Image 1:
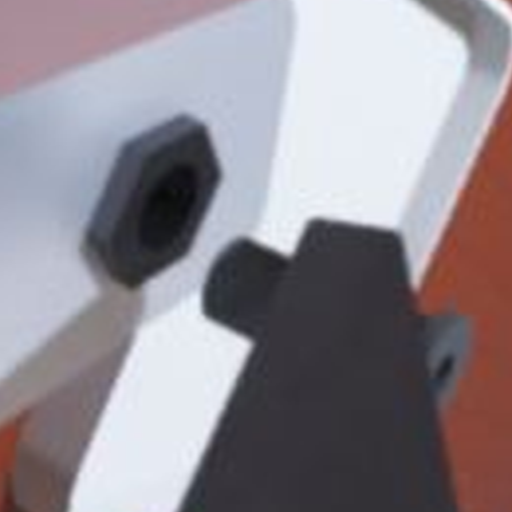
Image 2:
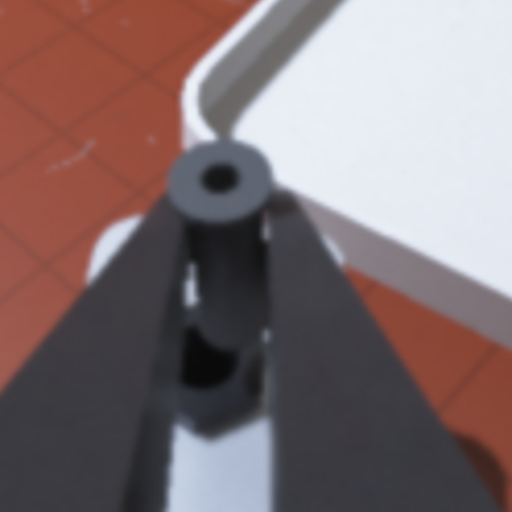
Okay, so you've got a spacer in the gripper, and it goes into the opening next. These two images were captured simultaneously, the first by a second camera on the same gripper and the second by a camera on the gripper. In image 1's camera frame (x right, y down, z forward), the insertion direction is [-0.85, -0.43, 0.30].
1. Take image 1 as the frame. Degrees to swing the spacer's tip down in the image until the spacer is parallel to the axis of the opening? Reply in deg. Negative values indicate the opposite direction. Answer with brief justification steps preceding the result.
Tip at (229, 279)
20 mm back along its center line: (394, 355)
If it were straight, that would be at (392, 364)
The difference has a component of 8.8 px up in the image
At about 10.14 px/mm, that's 8.8 / 10.14 = 0.9 mm
Its back end leans asin(0.9 / 20) = 3° that way, so its tip points down in the image
Final answer: -3
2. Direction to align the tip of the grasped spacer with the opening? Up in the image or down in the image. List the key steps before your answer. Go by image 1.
Tip at (229, 279), opening at (168, 208)
Gap along the axis ≈ 8.7 mm
Pushed straight in, it lands at (162, 244)
Its miss has a component of 35.4 px down in the image
Scale that way ≈ 9.51 px/mm
Offset = 35.4 / 9.51 = 3.7 mm
Final answer: Up
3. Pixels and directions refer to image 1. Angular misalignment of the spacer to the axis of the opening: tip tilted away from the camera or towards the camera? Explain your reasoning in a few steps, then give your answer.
Tip at (229, 279)
20 mm back along its center line: (394, 355)
If it were straight, that would be at (392, 364)
The difference has a component of 2.6 px towards the camera
At about 2.87 px/mm, that's 2.6 / 2.87 = 0.9 mm
Its back end leans asin(0.9 / 20) = 3° that way, so its tip points away from the camera
Final answer: Away
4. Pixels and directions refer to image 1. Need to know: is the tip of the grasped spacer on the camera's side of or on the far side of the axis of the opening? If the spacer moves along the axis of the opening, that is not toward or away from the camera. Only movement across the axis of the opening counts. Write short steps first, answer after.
Image 1: tip at (229, 279), opening at (168, 208)
Image 2: tip at (234, 317), opening at (202, 355)
Let g be the gap along the axis, d the offset away from image 1's camera, and s the offset downward in image 1
s ≈ 3.7 mm
In image 1 it looks 8.8 mm out along the axis: 0.88 g + 0.48 d - 0.01 s = 8.8
In image 2 it looks 4.3 mm across the axis (right is positive): 0.72 d + 0.69 s = 4.3
Solving: g = 8.7 mm, d = 2.4 mm
Final answer: Far side
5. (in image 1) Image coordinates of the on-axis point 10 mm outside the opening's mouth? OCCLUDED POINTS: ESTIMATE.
(247, 247)
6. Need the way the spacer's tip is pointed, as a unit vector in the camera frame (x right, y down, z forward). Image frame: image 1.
[-0.86, -0.38, 0.34]
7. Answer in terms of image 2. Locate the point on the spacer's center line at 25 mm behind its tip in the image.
(220, 180)
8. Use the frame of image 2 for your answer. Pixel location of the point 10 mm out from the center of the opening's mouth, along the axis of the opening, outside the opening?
(201, 305)
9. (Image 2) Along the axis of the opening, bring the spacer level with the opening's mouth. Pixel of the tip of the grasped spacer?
(235, 361)
